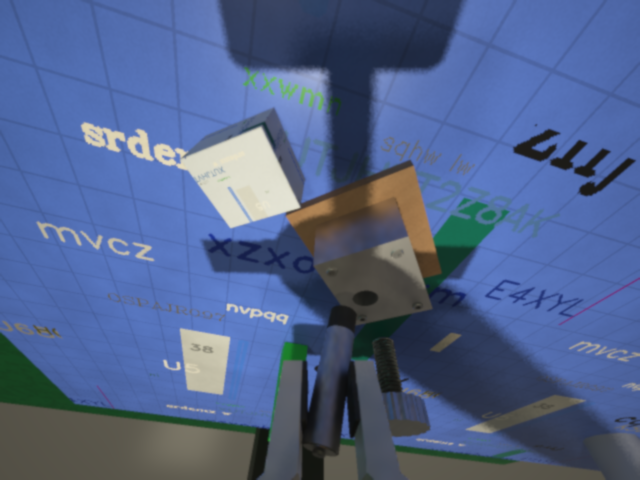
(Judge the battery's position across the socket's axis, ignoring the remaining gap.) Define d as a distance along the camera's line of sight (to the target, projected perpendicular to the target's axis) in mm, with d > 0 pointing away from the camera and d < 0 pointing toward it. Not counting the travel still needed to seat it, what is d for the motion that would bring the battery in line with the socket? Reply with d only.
3.8

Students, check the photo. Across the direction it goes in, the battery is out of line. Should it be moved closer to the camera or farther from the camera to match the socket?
Farther

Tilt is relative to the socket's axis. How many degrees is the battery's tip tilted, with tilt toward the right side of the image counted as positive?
11°

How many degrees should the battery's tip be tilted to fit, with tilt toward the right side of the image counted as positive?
-11°

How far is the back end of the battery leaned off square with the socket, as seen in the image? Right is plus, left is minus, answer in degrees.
-11°

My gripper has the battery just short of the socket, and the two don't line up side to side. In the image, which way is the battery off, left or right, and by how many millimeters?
Left, 9.4 mm
